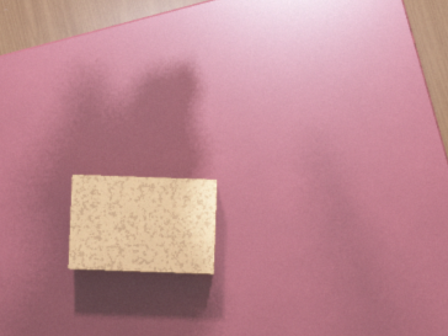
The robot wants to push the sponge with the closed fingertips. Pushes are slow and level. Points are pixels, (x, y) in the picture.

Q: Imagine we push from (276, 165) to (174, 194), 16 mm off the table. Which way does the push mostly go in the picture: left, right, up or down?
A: left

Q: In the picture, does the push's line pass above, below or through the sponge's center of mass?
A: Above it

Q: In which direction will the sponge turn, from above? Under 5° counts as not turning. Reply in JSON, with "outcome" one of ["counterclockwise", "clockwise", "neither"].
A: {"outcome": "counterclockwise"}
